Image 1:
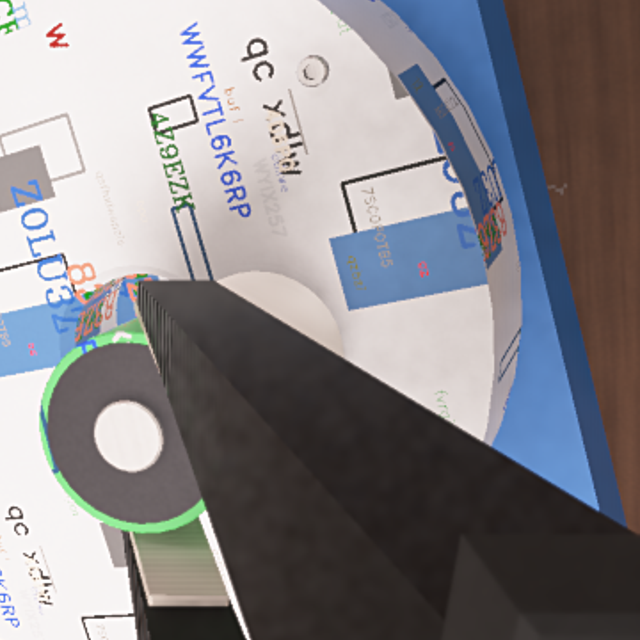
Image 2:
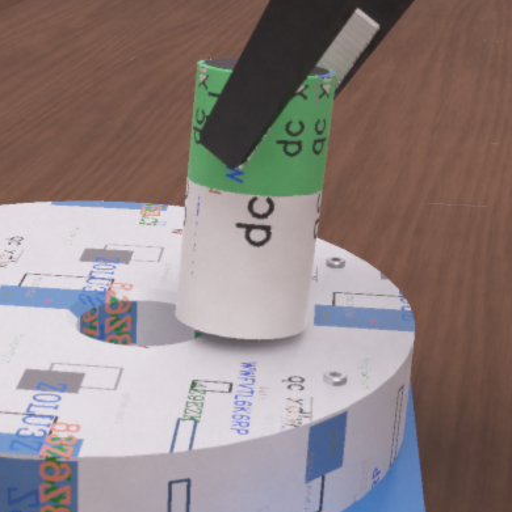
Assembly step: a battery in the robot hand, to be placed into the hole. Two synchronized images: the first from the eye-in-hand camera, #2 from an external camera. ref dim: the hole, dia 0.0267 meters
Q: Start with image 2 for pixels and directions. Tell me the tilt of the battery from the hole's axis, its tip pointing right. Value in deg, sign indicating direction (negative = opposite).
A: -3
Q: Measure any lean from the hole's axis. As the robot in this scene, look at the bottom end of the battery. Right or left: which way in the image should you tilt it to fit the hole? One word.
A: right
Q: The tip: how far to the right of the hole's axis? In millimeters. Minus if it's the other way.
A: 19.9
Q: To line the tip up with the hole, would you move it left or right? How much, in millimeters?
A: Left, 19.9 mm
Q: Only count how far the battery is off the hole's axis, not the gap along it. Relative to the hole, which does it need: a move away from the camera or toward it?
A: away
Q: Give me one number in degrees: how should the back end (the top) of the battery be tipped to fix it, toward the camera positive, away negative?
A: +6°
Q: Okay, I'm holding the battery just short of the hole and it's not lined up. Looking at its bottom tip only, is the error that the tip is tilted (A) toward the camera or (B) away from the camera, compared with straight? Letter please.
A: A
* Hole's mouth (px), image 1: [142, 355]
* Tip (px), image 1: [259, 353]
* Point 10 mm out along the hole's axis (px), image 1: [117, 375]
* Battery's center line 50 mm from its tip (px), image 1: [130, 434]
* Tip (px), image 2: [240, 320]
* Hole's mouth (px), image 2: [141, 315]
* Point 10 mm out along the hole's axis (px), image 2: [142, 270]
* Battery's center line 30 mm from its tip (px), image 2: [255, 171]
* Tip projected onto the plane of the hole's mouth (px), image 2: [239, 327]
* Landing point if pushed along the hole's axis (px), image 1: [262, 350]
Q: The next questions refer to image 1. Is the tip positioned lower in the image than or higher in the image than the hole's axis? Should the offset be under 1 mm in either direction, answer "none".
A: Higher
